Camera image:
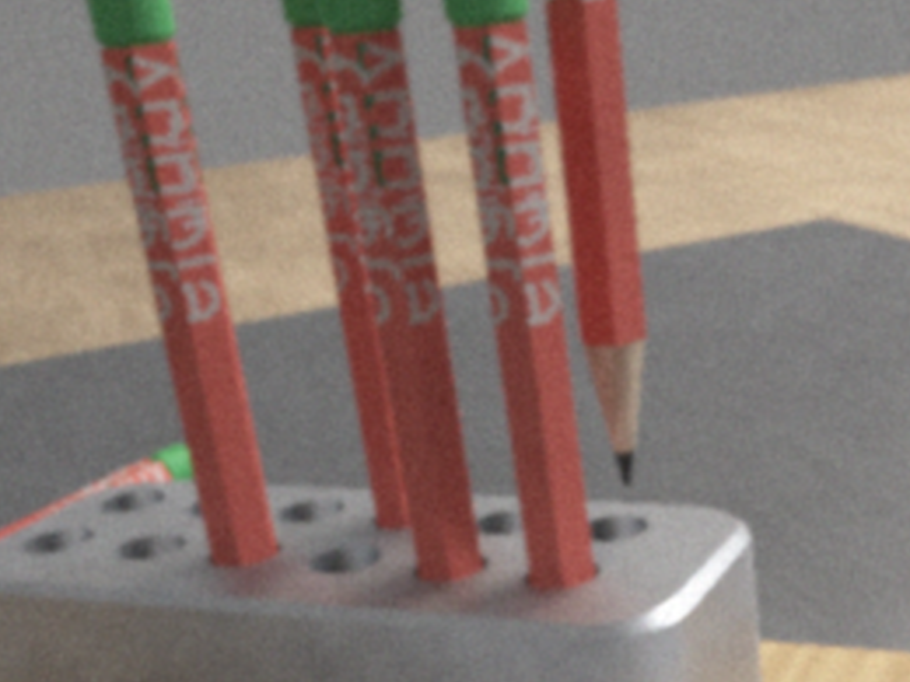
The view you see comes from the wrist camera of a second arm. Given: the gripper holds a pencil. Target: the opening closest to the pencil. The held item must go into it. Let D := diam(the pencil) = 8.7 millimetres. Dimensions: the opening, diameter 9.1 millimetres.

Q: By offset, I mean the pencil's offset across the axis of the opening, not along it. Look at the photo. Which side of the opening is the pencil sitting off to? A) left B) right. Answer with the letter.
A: B
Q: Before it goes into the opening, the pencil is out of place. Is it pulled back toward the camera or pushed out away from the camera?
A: Pulled back
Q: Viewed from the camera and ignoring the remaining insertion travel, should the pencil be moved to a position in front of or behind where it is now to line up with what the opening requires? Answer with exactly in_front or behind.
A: behind
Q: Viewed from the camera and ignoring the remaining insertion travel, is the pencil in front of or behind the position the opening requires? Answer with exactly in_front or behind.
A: in_front
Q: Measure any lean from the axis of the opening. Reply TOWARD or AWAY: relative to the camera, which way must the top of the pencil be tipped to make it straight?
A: AWAY
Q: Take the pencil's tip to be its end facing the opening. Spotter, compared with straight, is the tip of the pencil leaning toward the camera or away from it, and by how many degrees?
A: Away from the camera, 2°
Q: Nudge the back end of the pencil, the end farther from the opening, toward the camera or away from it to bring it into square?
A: Away from it
